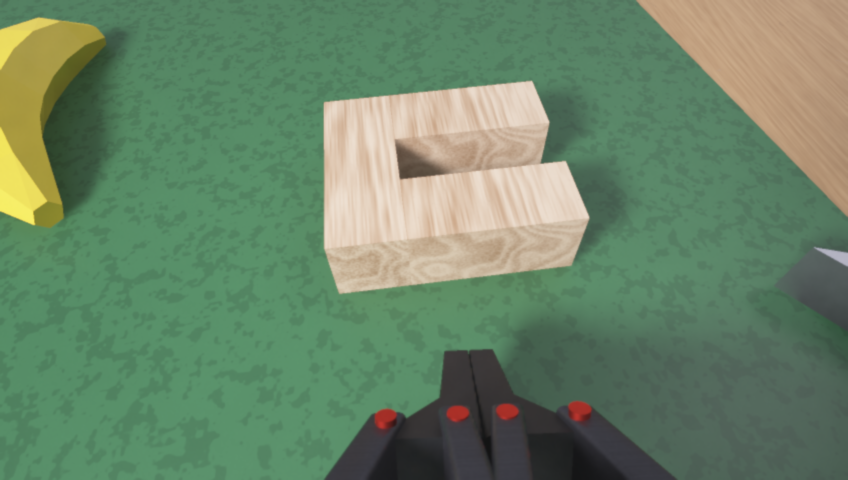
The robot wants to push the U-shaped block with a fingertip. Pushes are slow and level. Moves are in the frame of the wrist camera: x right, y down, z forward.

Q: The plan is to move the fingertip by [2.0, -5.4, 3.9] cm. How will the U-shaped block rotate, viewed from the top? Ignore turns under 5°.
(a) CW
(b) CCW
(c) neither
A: b
